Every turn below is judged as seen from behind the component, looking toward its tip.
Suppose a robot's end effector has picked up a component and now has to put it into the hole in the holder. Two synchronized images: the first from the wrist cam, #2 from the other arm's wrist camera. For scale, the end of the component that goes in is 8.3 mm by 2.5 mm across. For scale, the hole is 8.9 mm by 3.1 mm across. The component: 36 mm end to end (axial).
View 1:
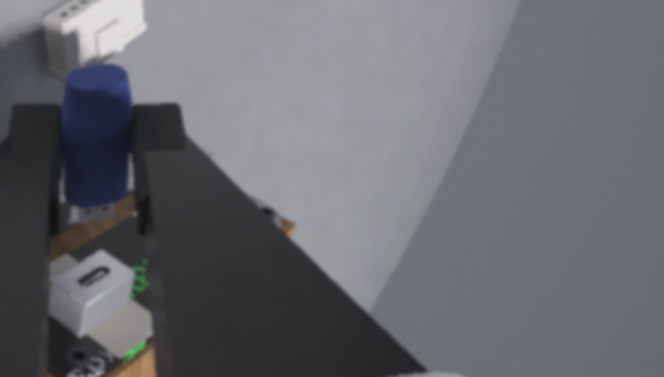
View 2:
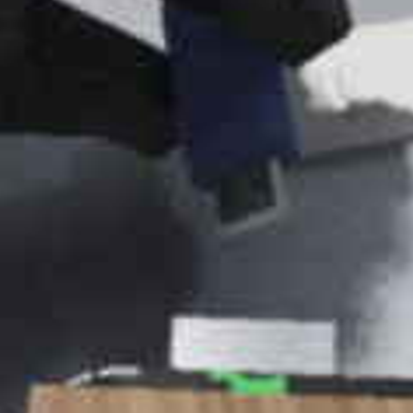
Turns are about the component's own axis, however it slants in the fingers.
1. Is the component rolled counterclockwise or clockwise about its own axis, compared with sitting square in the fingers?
Counterclockwise
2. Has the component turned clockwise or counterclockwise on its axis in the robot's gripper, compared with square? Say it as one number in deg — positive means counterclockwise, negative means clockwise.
16
